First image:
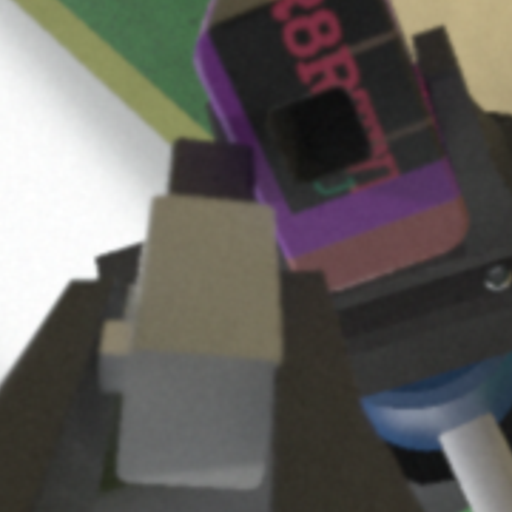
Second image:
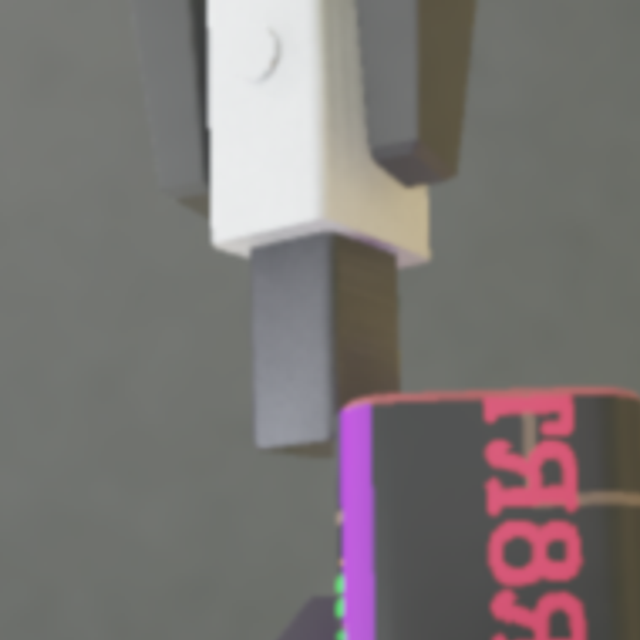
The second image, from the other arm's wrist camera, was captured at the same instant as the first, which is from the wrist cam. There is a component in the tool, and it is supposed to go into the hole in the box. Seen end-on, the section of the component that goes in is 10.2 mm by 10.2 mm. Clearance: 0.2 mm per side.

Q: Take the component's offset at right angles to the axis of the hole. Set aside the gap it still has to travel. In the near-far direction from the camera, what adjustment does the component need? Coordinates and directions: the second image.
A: Move it nearer the camera.

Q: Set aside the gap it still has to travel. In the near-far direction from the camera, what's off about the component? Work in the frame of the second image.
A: It's too far from the camera.

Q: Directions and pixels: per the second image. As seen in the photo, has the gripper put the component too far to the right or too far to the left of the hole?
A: It has put it too far to the left.

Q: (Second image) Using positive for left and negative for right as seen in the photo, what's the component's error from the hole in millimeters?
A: +14.2 mm

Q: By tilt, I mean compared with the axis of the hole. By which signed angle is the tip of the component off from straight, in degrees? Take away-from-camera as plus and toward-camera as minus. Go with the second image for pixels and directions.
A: +7°

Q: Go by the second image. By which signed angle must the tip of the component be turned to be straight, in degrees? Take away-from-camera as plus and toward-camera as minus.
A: -7°

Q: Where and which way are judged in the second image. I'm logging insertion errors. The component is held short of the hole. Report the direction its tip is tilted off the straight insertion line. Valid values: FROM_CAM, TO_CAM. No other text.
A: FROM_CAM
